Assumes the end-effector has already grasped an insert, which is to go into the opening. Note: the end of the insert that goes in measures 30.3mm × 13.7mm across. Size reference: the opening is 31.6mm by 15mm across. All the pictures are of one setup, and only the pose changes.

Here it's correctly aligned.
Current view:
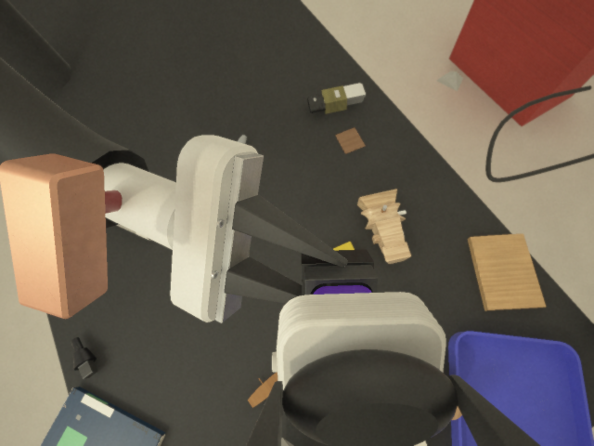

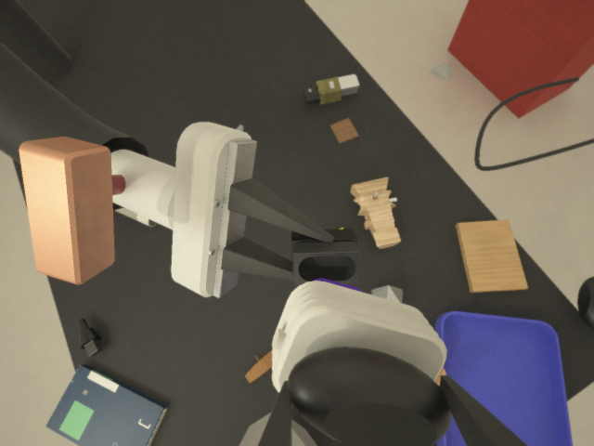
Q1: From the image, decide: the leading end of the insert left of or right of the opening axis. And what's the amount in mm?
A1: right, 1.4 mm
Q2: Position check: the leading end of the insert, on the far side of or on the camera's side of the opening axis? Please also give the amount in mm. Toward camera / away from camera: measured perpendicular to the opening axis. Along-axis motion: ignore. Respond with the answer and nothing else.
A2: far side, 4.7 mm
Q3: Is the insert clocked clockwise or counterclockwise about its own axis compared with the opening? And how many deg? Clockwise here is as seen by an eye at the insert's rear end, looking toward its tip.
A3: clockwise, 21 deg
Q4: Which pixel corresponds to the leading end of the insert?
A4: x=335, y=294
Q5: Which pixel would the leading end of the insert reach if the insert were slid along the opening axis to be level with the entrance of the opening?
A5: x=331, y=276

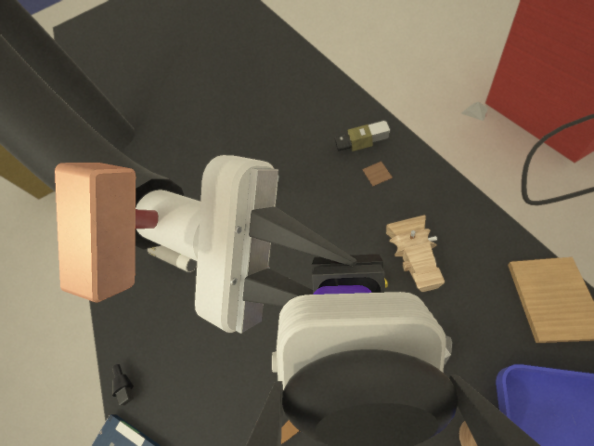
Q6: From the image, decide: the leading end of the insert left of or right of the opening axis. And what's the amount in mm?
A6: left, 3.5 mm
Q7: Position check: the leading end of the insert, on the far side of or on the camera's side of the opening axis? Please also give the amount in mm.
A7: far side, 1.7 mm
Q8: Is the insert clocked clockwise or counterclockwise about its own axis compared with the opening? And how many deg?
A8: clockwise, 3 deg
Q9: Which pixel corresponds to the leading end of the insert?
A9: x=341, y=297
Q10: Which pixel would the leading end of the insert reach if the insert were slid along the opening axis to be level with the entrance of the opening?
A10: x=341, y=295

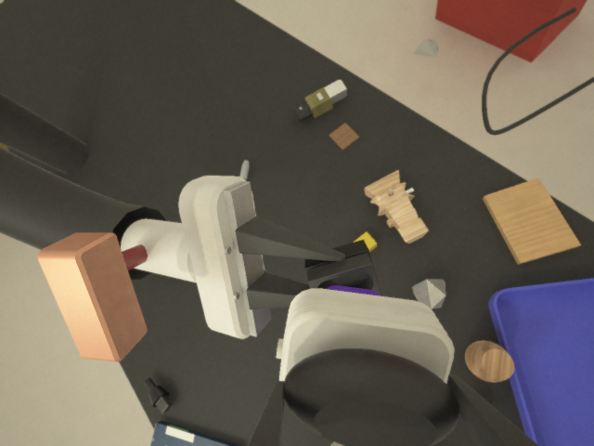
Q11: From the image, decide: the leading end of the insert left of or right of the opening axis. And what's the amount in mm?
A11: right, 2.1 mm
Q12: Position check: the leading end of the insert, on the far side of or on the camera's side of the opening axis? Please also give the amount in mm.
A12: camera's side, 1.8 mm
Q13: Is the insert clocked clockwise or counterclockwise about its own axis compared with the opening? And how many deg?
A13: clockwise, 24 deg
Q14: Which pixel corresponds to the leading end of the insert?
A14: x=351, y=299
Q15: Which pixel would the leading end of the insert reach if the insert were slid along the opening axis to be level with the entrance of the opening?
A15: x=347, y=284

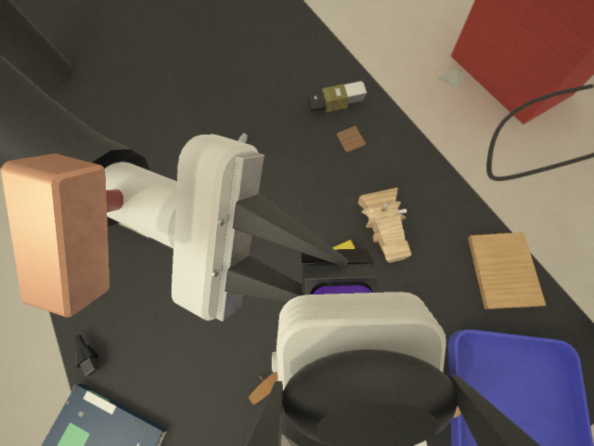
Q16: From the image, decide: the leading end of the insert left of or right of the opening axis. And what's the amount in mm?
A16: 0.0 mm
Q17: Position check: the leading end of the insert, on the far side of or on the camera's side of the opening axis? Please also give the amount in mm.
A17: 0.0 mm
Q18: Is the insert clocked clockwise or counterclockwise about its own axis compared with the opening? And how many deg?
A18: 0 deg
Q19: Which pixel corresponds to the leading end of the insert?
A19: x=341, y=297
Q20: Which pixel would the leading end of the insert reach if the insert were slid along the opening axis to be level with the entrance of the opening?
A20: x=341, y=295

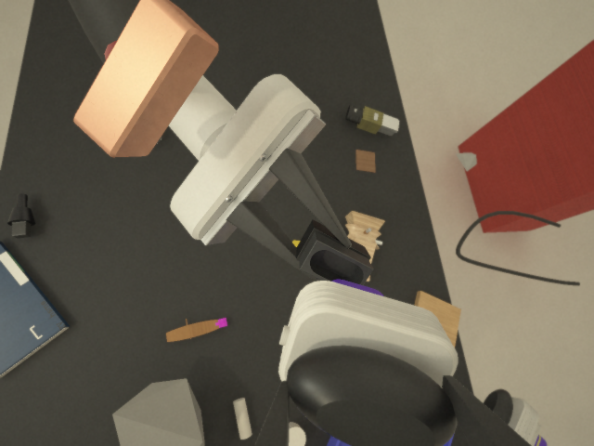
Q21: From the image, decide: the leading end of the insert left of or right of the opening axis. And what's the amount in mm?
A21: right, 4.3 mm
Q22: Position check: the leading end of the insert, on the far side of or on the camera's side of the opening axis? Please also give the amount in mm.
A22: far side, 6.9 mm
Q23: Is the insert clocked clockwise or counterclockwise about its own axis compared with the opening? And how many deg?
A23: counterclockwise, 13 deg
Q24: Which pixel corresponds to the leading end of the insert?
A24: x=354, y=295
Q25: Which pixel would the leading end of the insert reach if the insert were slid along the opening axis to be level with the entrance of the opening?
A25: x=348, y=278

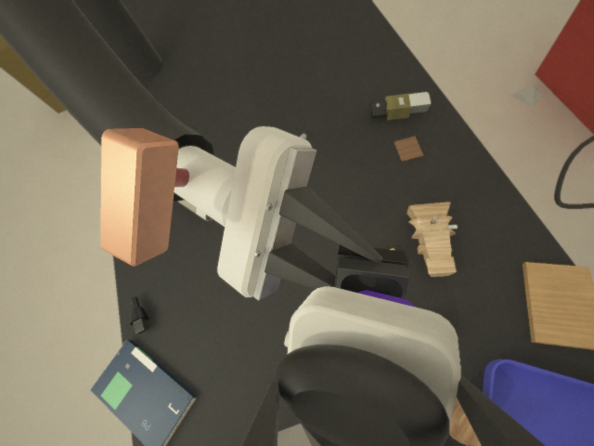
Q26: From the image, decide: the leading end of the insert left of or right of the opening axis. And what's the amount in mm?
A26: right, 5.6 mm
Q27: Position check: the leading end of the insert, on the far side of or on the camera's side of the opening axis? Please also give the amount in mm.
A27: far side, 3.6 mm
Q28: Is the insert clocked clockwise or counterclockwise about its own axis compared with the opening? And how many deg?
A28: clockwise, 1 deg
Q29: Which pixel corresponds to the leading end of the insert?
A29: x=384, y=306
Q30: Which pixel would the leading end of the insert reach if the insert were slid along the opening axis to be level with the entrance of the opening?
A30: x=382, y=295

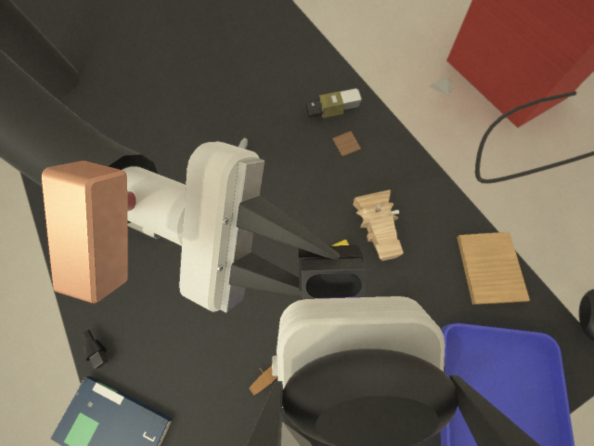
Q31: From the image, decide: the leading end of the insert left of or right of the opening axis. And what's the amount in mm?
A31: right, 1.3 mm
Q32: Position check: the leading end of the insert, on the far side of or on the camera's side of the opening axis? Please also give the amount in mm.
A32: far side, 2.1 mm
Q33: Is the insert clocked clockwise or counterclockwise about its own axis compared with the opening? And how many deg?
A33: 0 deg
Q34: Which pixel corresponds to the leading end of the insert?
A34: x=342, y=309
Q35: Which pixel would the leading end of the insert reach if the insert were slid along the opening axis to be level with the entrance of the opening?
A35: x=336, y=288
